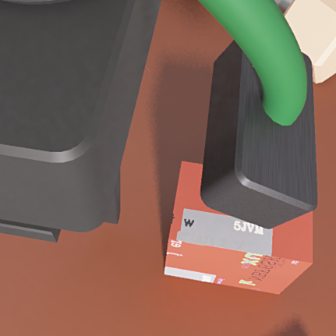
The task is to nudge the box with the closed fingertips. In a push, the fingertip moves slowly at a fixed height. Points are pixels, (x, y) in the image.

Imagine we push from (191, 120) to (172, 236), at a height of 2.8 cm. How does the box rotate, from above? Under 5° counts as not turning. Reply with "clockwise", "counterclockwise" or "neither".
counterclockwise
